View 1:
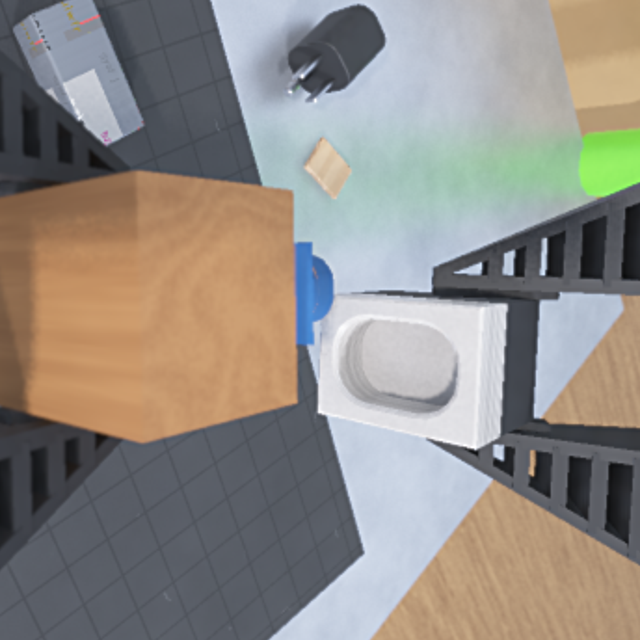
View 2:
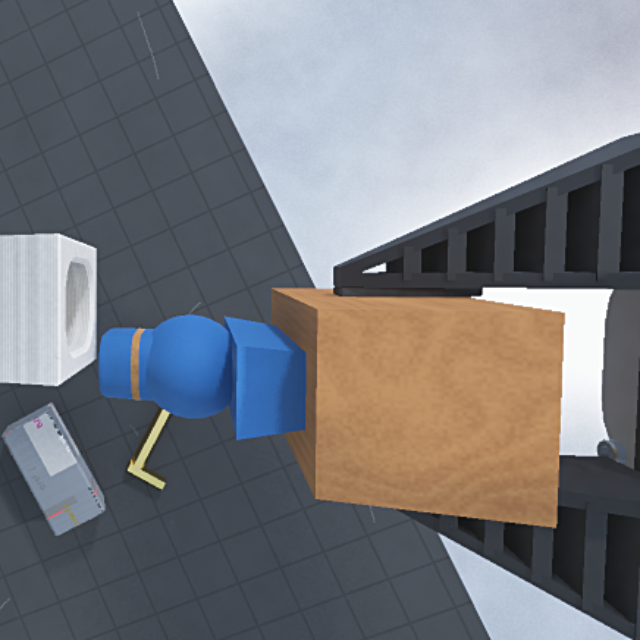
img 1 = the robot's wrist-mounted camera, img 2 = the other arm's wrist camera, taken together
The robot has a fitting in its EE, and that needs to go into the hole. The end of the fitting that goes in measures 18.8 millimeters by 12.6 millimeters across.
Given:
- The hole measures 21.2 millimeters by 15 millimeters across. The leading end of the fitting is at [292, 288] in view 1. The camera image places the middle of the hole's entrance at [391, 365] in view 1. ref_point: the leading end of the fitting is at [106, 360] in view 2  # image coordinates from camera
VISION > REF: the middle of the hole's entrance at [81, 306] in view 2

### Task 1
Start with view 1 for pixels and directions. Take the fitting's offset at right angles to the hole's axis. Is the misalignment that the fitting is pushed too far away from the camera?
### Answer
Yes
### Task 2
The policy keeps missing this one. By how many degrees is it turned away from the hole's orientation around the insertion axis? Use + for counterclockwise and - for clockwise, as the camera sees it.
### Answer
3°
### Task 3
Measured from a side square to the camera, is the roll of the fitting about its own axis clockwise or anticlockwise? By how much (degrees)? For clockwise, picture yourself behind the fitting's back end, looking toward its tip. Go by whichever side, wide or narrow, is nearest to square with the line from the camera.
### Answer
clockwise, 3 degrees
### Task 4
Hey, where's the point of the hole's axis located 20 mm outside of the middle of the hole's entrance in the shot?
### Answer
[325, 380]
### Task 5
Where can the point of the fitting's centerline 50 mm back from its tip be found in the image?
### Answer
[77, 299]
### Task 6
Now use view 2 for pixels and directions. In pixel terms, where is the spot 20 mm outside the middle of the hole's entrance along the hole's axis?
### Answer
[206, 307]
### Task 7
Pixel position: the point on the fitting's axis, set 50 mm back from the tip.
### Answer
[395, 374]
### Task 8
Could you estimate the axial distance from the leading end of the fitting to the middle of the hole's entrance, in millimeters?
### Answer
1.1 mm
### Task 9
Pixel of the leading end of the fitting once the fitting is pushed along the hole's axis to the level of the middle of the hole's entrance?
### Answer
[101, 360]
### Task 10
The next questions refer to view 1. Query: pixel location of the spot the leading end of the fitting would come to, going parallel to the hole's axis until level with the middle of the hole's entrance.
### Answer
[295, 288]
